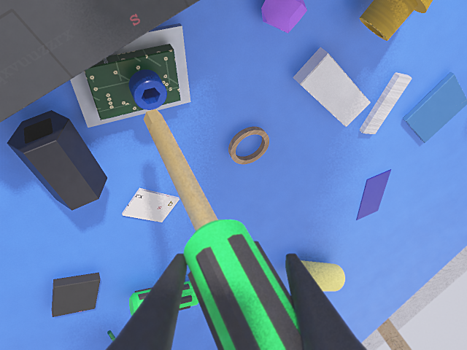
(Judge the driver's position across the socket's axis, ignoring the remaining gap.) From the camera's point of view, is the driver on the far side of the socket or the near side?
The far side
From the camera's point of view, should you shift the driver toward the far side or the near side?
The near side
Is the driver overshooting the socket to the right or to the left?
left
